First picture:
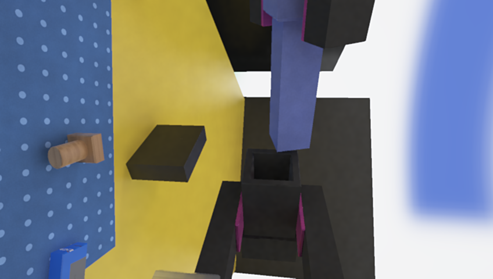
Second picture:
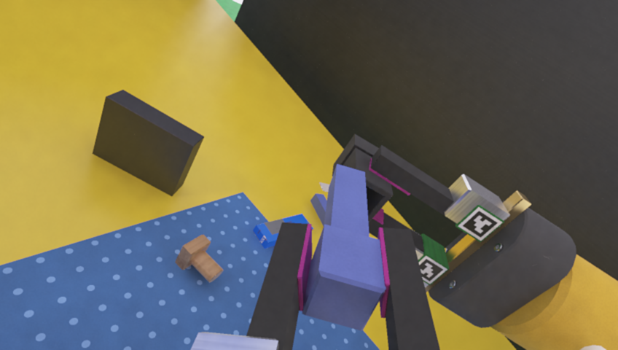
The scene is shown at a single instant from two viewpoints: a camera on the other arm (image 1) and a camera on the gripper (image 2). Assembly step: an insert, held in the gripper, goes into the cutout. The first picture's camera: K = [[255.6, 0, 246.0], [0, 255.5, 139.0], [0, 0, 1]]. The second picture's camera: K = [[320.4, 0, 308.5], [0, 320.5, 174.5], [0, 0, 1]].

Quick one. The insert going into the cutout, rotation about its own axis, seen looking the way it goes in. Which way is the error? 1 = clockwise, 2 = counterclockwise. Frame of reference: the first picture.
2
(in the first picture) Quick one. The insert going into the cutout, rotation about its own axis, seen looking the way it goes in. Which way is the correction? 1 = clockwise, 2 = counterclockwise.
1
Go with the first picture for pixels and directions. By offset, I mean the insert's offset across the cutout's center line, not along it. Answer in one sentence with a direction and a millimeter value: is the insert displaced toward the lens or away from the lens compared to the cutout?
It is displaced 14.5 mm away from the lens.
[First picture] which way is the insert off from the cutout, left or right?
right
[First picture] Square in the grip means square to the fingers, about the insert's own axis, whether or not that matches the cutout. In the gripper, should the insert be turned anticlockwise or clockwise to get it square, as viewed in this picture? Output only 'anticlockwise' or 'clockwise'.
anticlockwise
